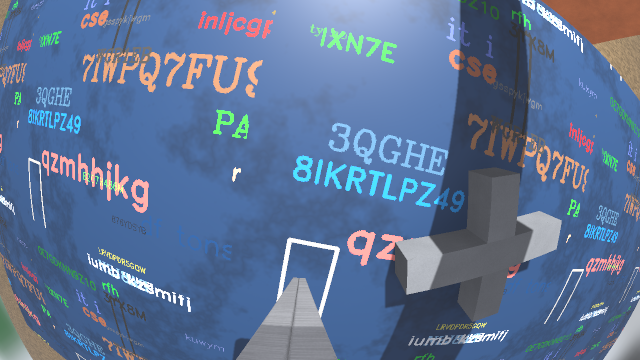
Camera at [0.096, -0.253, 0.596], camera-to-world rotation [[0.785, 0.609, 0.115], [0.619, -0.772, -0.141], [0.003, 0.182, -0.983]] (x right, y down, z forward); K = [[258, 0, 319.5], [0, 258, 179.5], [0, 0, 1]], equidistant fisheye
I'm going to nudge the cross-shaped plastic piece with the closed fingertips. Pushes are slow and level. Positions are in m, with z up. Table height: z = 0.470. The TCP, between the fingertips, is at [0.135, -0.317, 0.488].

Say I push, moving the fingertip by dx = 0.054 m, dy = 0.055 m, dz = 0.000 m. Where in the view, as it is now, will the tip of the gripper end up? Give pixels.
[447, 264]

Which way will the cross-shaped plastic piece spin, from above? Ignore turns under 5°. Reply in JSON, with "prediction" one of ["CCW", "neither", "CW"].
{"prediction": "neither"}

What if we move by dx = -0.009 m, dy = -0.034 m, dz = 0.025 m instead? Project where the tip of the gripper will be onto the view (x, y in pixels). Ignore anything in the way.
[239, 346]
